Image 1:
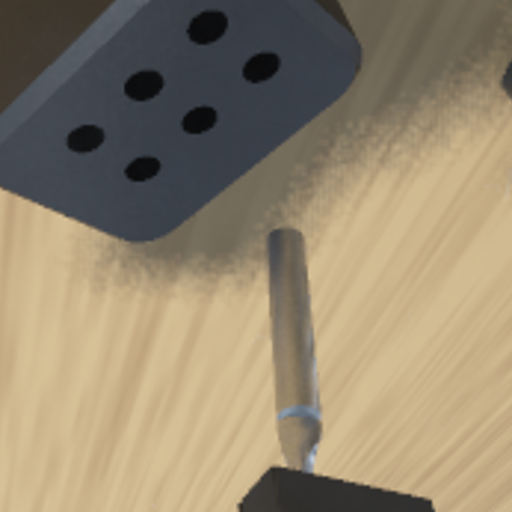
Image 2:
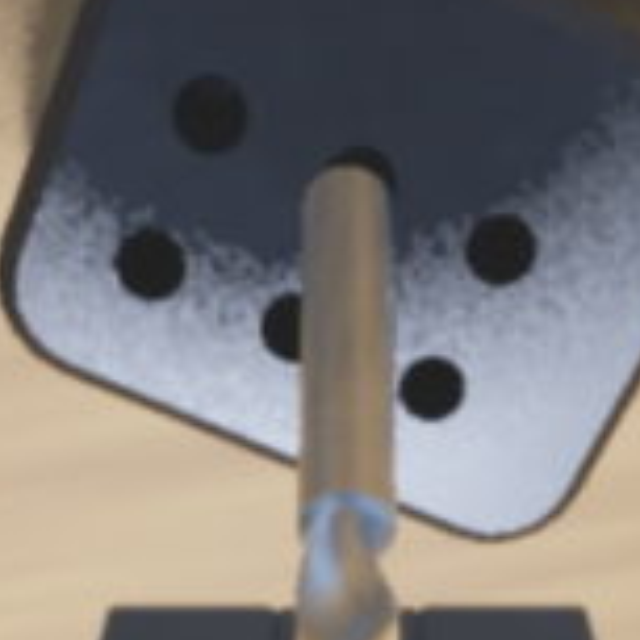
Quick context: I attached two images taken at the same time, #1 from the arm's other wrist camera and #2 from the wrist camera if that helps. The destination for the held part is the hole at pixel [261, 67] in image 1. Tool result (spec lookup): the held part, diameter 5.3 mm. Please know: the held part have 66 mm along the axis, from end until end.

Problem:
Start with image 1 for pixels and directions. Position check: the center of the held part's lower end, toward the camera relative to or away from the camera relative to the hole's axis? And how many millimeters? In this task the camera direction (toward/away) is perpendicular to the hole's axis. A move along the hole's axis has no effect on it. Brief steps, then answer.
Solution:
Image 1: leading end at (284, 238), hole at (261, 67)
Image 2: leading end at (346, 200), hole at (210, 115)
Let g be the gap along the axis, d the offset away from image 1's camera, and s the offset to the right in image 1
s ≈ -5.8 mm
In image 1 it looks 21.1 mm out along the axis: 0.74 g + 0.67 d + 0.02 s = 21.1
In image 2 it looks 3.6 mm out along the axis: 0.24 g - 0.76 d - 0.61 s = 3.6
Solving: g = 22.4 mm, d = 7.0 mm
=> away, 7.0 mm

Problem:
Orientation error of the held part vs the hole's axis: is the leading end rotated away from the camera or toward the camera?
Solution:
away

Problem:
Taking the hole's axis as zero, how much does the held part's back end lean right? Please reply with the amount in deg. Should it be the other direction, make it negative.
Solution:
-12
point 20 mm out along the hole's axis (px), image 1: (308, 178)
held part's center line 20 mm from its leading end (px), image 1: (294, 356)
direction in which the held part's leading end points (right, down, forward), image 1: [-0.02, -0.80, 0.60]
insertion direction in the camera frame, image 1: [-0.28, -0.85, 0.44]
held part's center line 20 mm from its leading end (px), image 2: (346, 415)
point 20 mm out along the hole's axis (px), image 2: (201, 196)
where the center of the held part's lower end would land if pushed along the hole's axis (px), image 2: (336, 109)
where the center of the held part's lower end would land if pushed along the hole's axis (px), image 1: (236, 115)

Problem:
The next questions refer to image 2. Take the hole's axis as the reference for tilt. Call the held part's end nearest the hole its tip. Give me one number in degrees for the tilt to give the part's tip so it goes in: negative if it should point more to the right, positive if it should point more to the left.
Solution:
+2°
